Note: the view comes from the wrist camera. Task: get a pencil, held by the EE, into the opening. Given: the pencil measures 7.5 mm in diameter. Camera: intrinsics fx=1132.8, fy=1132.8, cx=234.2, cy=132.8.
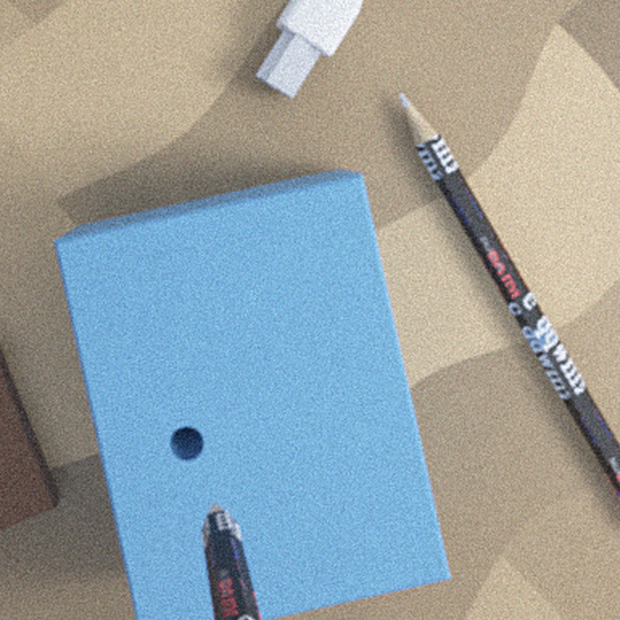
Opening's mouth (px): (186, 444)
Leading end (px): (214, 504)
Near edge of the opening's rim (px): (187, 426)
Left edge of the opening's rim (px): (169, 442)
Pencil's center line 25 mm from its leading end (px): (222, 546)
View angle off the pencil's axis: 18 deg
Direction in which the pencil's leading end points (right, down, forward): [-0.08, 0.00, 1.00]
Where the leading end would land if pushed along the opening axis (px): (215, 468)

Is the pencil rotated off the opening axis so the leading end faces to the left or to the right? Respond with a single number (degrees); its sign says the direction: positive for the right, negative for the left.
-4

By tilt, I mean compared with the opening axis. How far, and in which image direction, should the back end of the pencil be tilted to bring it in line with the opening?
4° to the left

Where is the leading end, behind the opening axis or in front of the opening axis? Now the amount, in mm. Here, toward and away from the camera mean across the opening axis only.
Behind, 5.3 mm

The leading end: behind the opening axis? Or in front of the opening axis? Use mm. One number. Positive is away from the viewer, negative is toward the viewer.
5.3

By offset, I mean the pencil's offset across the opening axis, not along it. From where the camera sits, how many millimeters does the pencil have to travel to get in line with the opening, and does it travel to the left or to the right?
7.2 mm, to the left
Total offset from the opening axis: 9.0 mm
